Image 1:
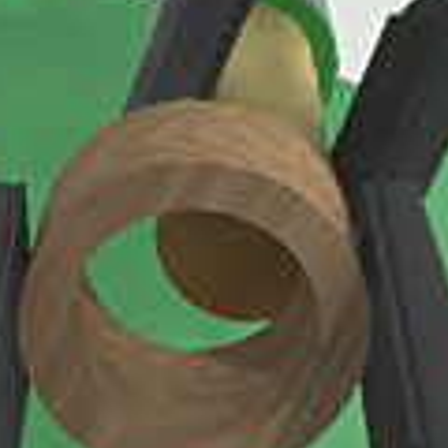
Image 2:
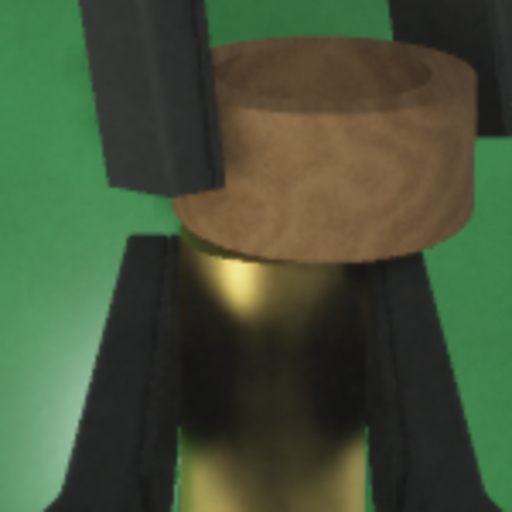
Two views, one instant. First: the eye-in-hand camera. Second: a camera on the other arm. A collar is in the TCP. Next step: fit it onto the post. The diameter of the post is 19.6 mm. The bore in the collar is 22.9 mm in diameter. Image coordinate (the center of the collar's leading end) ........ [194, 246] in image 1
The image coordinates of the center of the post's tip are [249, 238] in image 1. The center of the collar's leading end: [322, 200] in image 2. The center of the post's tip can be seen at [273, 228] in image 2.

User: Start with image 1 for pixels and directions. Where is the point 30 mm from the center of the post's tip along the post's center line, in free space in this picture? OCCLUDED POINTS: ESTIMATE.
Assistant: [258, 444]
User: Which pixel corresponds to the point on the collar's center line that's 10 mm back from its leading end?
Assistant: [194, 301]
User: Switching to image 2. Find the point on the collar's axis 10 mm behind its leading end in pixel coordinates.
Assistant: [322, 108]
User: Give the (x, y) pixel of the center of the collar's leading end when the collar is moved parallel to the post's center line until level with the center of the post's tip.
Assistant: [322, 220]
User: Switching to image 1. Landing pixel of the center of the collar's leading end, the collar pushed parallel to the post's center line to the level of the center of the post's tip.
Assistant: [194, 234]
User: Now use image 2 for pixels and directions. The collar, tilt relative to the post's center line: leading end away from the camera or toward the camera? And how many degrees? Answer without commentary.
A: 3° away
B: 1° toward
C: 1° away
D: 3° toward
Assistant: A
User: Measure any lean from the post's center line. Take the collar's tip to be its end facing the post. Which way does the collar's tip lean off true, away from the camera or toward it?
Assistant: Away
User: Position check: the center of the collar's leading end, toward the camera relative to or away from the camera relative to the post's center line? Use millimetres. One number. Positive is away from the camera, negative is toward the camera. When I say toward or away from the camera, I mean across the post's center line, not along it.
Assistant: 2.4
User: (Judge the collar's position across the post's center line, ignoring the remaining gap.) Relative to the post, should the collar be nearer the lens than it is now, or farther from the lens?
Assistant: Nearer
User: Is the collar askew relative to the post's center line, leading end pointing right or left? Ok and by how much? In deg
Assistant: 0°
